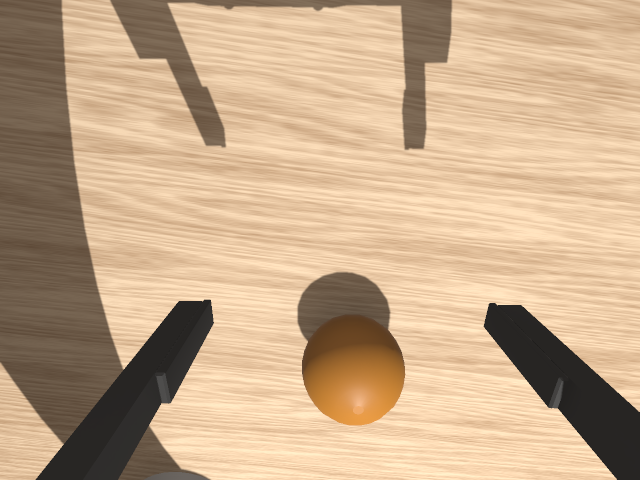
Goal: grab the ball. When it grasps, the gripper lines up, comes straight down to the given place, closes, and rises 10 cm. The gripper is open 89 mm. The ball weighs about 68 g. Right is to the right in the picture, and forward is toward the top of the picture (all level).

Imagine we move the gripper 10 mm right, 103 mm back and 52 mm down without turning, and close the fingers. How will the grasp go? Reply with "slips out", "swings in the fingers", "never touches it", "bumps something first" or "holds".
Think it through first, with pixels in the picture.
Open fingertips: (279, 408) and (427, 410)
Their height above the table: 37 mm
Way in: clear.
The fingers overlap it by 14 mm from their tips.
They meet a corner or a slope.
That's too steep for friction to hold.
Answer: slips out

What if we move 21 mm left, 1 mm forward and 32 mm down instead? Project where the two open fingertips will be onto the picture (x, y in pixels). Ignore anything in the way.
(188, 265) and (398, 267)

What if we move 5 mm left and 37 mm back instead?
(212, 397) and (454, 400)

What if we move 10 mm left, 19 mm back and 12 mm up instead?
(175, 384) and (462, 388)

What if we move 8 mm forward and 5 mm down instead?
(214, 283) and (482, 286)

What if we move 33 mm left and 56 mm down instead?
(184, 247) and (363, 249)

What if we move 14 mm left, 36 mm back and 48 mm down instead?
(224, 318) and (398, 320)

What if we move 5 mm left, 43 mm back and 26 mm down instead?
(232, 360) and (428, 362)
